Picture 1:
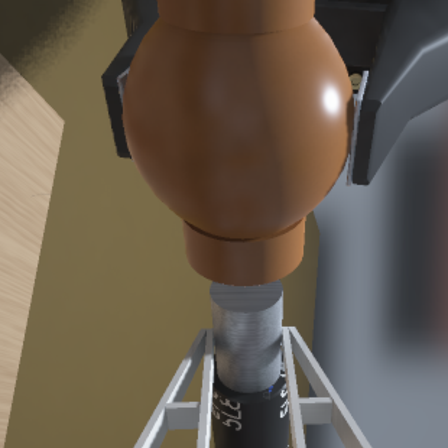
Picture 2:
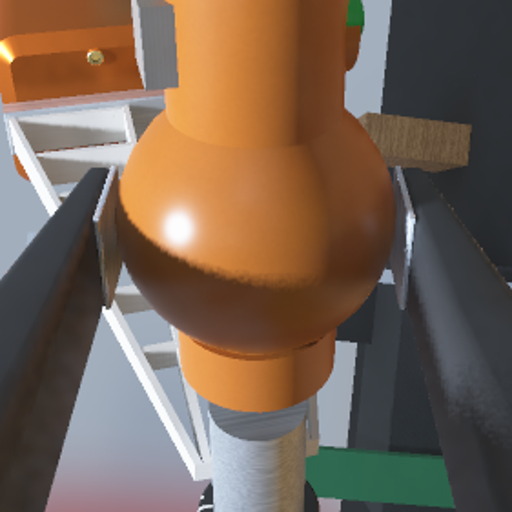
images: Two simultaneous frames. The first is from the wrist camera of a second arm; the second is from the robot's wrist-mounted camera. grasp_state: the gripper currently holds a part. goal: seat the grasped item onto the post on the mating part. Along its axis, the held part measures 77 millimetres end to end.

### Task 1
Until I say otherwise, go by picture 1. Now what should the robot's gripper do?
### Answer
It's lined up and straight, so push it straight on.
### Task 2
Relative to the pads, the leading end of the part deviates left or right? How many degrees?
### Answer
0°
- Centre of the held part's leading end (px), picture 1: [245, 250]
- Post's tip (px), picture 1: [246, 288]
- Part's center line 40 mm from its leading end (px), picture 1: [238, 66]
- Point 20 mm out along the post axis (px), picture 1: [244, 218]
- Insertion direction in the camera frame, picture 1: [-0.02, 0.71, 0.71]
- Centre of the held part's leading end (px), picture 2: [257, 356]
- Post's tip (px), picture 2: [257, 403]
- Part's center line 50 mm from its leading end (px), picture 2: [254, 98]
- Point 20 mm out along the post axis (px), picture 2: [257, 319]
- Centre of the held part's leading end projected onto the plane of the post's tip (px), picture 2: [257, 403]
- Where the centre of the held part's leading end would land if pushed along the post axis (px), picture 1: [246, 288]
